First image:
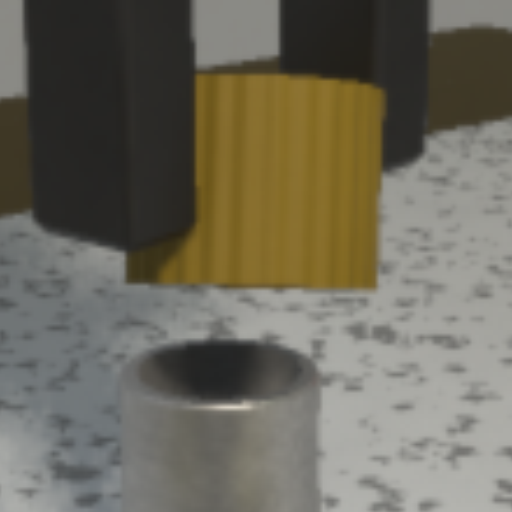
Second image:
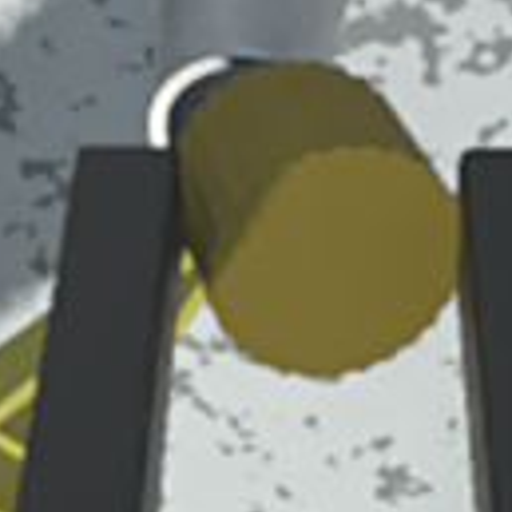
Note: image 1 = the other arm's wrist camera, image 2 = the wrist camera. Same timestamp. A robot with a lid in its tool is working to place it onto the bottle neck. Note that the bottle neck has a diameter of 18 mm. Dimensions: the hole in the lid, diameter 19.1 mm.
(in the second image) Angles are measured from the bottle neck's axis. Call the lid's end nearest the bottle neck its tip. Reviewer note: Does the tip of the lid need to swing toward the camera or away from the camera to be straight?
The tip needs to swing 11° toward the camera.
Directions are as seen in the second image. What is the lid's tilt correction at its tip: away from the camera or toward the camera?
The tip needs 11° toward the camera.
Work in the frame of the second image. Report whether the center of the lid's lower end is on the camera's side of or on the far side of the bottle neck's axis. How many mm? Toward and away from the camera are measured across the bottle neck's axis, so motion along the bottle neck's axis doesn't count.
0.5 mm to the camera's side
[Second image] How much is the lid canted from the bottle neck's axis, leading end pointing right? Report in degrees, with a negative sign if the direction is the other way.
-14
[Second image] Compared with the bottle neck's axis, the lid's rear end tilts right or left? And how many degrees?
14° right
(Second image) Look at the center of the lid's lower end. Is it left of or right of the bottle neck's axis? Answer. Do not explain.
right
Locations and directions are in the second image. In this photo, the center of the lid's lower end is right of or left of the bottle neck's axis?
right
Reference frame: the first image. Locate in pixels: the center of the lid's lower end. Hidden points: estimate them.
(250, 287)
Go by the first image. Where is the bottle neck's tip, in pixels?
(219, 369)
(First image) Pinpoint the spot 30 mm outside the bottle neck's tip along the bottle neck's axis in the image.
(215, 33)
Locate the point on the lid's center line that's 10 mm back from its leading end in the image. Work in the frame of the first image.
(253, 175)
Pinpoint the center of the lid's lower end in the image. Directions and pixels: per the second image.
(288, 171)
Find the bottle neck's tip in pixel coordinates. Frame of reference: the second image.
(241, 130)
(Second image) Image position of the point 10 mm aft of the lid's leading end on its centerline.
(315, 223)
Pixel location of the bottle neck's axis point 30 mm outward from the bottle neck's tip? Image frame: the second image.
(227, 350)
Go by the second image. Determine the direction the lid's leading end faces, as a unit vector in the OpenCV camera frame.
[-0.25, -0.50, 0.83]
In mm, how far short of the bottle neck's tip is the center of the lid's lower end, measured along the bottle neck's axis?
6.6 mm
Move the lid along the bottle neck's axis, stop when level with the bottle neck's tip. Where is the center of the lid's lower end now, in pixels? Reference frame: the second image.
(289, 128)
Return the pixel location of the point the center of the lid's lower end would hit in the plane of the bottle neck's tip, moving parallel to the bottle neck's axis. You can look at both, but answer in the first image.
(250, 356)
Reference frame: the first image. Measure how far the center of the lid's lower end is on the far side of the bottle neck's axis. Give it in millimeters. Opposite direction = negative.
3.6
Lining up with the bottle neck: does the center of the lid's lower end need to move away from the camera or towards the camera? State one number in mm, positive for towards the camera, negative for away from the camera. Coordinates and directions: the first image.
3.6
